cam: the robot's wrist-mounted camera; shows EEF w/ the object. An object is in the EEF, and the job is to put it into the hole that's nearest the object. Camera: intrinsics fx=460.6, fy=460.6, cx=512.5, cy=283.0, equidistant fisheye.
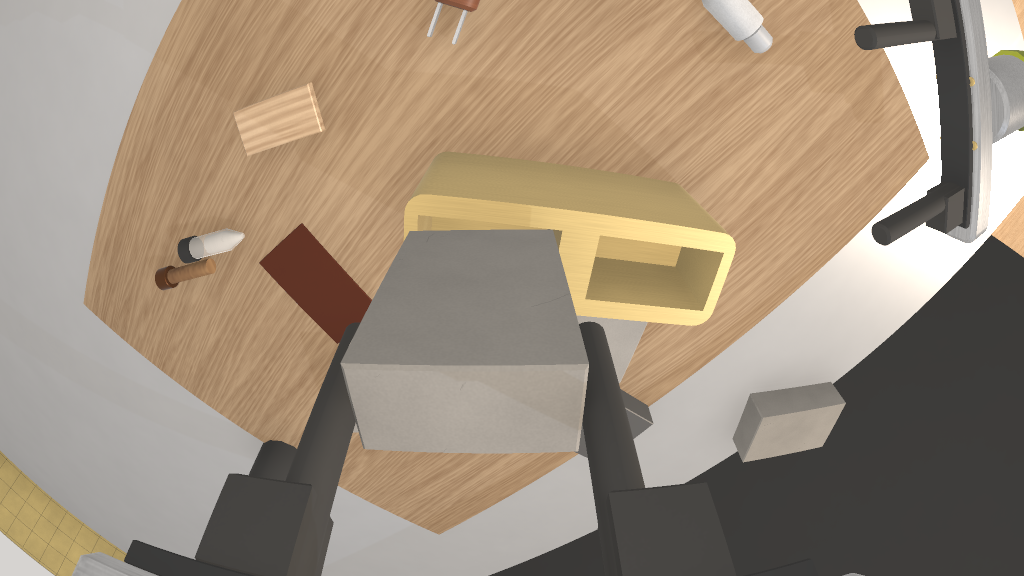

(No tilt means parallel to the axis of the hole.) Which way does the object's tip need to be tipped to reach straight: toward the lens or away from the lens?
Toward the lens, by 4°.

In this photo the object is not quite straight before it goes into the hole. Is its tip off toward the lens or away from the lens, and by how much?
Away from the lens, 4°

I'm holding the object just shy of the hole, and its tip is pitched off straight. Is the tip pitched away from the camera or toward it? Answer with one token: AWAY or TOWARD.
AWAY

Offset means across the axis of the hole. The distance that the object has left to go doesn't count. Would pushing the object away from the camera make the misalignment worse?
No

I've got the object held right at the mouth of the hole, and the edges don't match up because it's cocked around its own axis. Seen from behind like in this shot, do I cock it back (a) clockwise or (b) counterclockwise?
a

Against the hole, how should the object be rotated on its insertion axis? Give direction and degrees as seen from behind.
Clockwise 7°

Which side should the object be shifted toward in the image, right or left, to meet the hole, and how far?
Right, 1.7 mm

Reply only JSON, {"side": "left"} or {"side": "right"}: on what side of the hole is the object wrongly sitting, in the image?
{"side": "left"}
